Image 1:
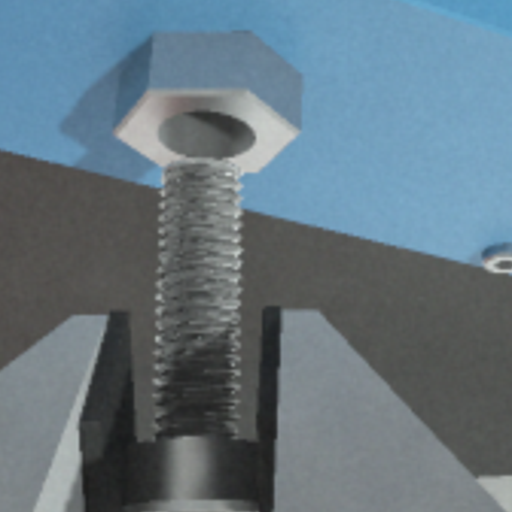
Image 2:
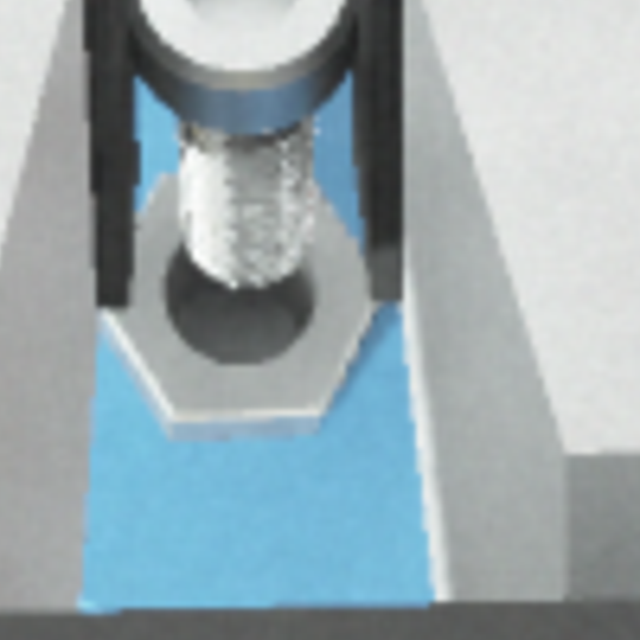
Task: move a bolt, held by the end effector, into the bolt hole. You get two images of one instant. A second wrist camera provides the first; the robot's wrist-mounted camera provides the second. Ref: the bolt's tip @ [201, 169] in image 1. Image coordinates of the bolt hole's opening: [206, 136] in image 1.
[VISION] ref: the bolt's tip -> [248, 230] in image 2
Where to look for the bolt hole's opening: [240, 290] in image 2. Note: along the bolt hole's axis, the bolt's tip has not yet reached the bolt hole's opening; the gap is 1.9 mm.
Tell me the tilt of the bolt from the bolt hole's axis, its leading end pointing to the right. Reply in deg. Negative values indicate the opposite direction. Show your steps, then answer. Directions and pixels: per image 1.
Leading end at [201, 169]
30 mm back along its center line: [194, 493]
If it were straight, that would be at [177, 482]
The difference has a component of 18.3 px to the right
At about 11.65 px/mm, that's 18.3 / 11.65 = 1.6 mm
Its back end leans asin(1.6 / 30) = 3° that way, so its leading end points to the left
Final answer: -3
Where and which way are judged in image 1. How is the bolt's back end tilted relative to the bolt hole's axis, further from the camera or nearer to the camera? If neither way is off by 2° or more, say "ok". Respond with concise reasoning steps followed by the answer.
If it were straight, the bolt would be seen about 62° from end-on
It's seen about 71° from end-on
Its back end leans 71 - 62 = 9° further from the camera, so its leading end points nearer to the camera
Final answer: further
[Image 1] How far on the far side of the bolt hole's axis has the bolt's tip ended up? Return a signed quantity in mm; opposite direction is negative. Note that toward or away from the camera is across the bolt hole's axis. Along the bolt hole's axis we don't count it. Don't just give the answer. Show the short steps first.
Image 1: leading end at [201, 169], bolt hole at [206, 136]
Image 2: leading end at [248, 230], bolt hole at [240, 290]
Let g be the gap along the axis, d the offset away from image 1's camera, and s the offset to the right in image 1
s ≈ -0.2 mm
In image 1 it looks 3.3 mm out along the axis: 0.87 g + 0.49 d = 3.3
In image 2 it looks 3.7 mm out along the axis: 0.24 g + 0.97 d - 0.02 s = 3.7
Solving: g = 1.9 mm, d = 3.3 mm
Final answer: 3.3
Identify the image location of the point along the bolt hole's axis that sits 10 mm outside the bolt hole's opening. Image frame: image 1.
[199, 230]
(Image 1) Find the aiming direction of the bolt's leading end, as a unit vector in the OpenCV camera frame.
[-0.03, -0.90, 0.43]
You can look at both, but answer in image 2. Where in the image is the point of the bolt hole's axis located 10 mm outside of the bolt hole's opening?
[244, 250]
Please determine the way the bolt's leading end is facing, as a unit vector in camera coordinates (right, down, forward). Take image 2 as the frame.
[0.03, 0.50, 0.86]
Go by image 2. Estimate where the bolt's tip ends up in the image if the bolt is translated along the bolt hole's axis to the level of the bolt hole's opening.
[247, 238]
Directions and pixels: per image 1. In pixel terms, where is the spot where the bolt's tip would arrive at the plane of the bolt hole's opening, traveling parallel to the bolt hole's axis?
[203, 152]
